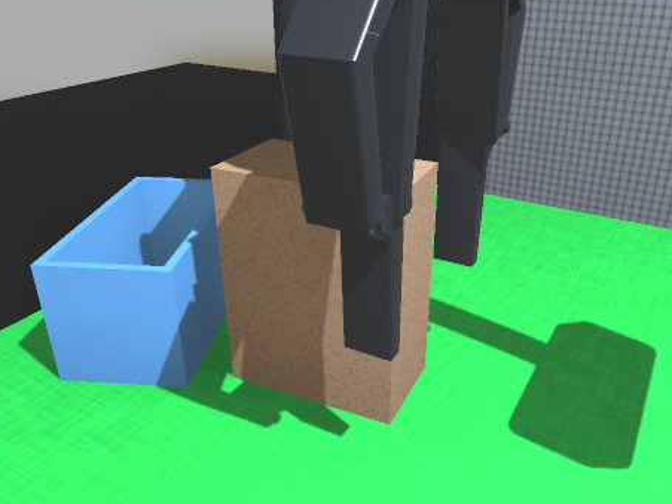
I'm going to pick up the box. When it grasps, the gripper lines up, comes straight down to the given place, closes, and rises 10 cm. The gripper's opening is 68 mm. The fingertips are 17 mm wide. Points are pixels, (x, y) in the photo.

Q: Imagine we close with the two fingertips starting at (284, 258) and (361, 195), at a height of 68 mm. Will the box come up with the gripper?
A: Yes
